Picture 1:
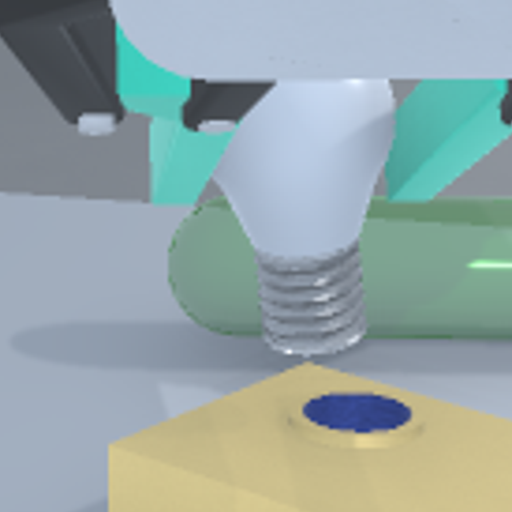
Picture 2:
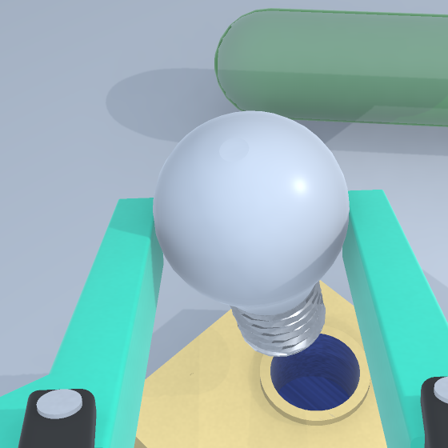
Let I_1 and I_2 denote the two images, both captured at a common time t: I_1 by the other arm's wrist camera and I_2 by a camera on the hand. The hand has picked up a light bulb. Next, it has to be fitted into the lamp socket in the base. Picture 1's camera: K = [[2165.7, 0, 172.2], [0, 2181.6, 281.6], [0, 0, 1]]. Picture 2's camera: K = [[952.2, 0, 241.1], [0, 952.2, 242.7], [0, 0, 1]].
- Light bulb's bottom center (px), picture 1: (315, 334)
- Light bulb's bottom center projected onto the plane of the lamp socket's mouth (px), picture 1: (312, 401)
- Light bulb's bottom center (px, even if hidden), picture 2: (281, 318)
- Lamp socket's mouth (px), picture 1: (357, 412)
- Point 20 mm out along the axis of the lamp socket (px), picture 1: (362, 290)
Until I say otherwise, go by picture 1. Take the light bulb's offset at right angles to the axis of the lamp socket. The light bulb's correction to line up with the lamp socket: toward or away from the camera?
Toward
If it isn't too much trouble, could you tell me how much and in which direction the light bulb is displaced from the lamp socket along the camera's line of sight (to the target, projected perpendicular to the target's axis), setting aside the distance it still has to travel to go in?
3.6 mm away from the camera
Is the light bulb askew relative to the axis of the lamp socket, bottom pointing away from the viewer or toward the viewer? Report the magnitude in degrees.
Away, 6.4°
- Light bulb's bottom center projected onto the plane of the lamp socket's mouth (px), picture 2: (281, 350)
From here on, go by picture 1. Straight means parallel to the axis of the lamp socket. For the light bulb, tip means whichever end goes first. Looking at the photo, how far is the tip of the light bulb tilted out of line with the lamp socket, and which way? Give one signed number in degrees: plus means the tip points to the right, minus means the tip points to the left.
6.9°
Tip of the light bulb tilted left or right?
Right
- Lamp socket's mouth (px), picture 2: (315, 370)
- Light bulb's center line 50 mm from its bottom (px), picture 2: (235, 155)
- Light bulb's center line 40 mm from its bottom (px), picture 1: (291, 94)
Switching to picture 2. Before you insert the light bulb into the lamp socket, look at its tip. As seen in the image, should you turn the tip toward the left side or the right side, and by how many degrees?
The left side, 7.6 degrees
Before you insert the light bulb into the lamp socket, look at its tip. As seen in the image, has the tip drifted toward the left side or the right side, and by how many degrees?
The right side, 7.6 degrees
